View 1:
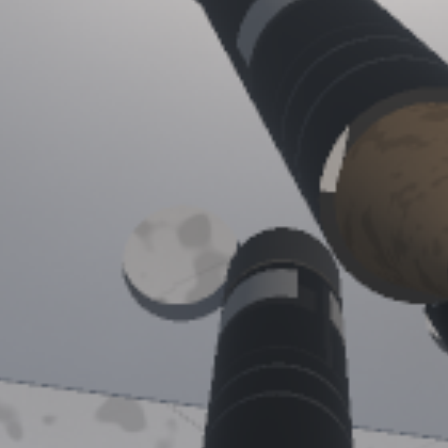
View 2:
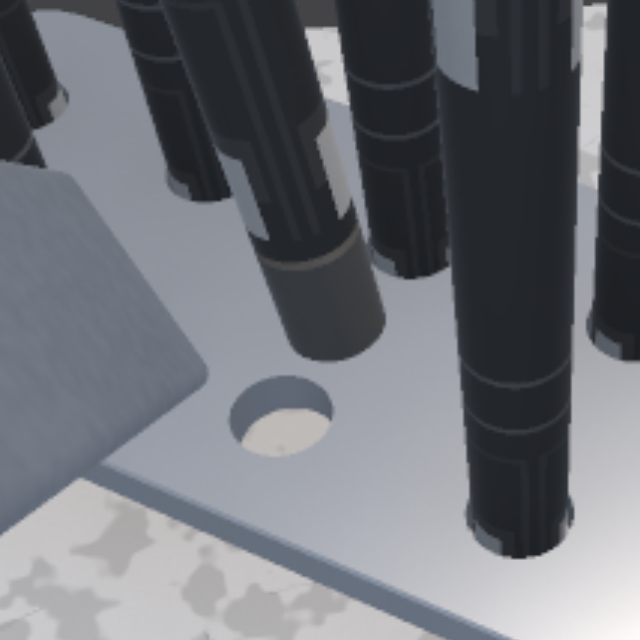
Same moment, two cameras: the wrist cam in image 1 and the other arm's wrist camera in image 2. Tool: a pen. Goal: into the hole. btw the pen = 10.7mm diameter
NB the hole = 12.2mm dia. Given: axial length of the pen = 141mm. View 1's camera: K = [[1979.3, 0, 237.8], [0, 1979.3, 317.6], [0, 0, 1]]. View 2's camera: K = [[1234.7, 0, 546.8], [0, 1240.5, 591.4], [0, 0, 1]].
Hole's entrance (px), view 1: [182, 263]
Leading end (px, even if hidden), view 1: [283, 280]
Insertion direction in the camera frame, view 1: [-0.09, -0.29, 0.95]
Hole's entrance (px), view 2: [281, 414]
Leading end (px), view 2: [338, 332]
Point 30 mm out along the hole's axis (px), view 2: [225, 214]
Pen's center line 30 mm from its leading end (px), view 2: [254, 79]
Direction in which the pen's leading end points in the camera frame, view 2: [0.11, 0.57, 0.82]
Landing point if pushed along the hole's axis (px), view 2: [355, 417]
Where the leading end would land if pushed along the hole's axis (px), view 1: [266, 241]

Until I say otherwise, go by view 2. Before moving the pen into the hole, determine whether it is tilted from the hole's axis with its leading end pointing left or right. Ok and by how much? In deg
Right, 5°

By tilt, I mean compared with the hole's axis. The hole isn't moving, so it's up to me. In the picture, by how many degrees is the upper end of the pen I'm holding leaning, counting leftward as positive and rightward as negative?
5°

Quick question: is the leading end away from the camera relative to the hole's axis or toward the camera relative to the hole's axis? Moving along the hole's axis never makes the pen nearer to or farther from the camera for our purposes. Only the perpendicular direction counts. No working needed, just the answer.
Toward

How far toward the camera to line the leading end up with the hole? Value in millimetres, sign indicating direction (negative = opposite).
-2.8

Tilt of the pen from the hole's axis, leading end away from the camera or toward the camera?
Toward

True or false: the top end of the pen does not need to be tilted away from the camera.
True

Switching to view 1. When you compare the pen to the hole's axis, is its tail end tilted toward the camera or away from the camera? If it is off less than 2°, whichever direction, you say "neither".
Toward

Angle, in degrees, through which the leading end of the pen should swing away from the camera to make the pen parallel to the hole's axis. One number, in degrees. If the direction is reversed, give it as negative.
-3
